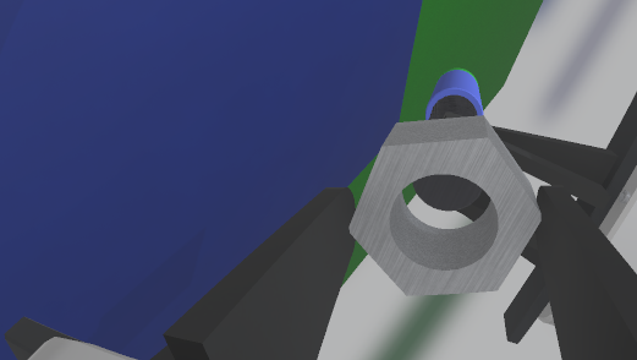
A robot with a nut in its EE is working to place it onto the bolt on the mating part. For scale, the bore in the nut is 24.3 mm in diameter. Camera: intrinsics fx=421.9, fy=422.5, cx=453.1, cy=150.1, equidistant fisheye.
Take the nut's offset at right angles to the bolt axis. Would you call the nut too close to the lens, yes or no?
Yes

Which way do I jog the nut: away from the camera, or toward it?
away
